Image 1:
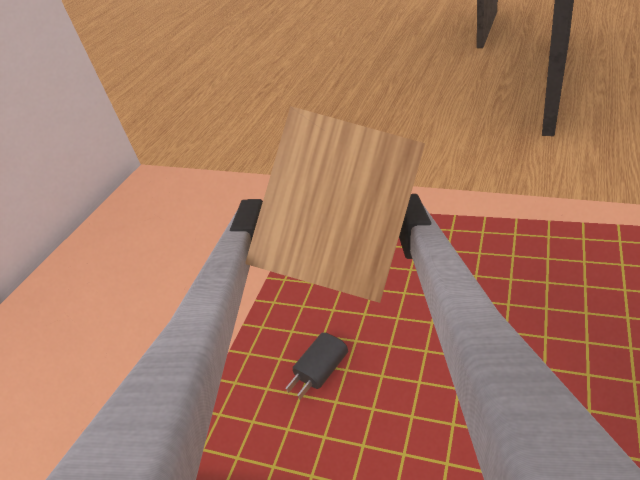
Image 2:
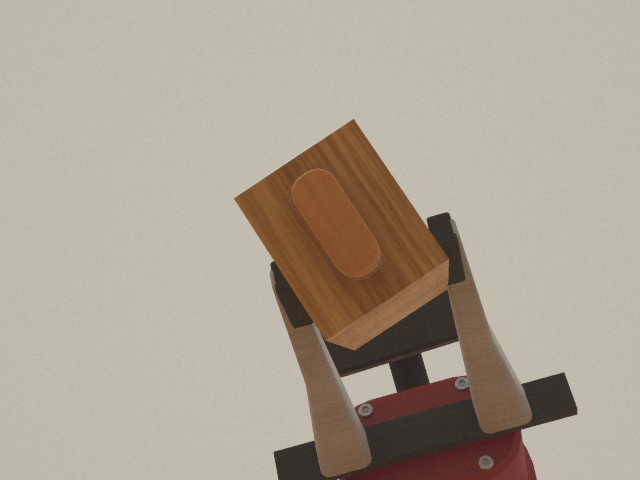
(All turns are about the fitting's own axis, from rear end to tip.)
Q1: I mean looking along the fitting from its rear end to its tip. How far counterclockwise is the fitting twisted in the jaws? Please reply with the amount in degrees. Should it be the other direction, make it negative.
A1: -18
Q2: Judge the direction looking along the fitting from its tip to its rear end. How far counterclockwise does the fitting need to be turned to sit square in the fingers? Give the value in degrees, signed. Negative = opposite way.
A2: -18
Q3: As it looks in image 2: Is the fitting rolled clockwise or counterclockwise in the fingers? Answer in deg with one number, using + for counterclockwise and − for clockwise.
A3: 18
